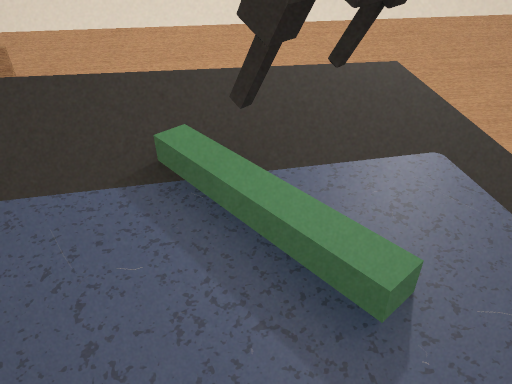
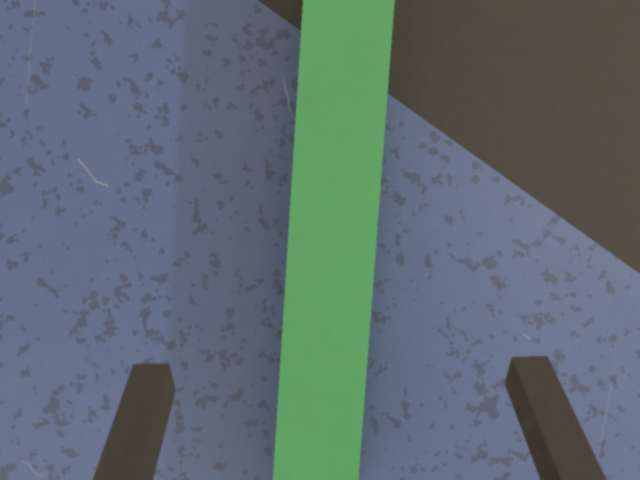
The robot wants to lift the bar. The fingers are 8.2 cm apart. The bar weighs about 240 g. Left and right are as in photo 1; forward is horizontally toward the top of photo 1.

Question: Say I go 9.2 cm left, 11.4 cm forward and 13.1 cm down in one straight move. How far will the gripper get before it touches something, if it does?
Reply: About 17.6 cm
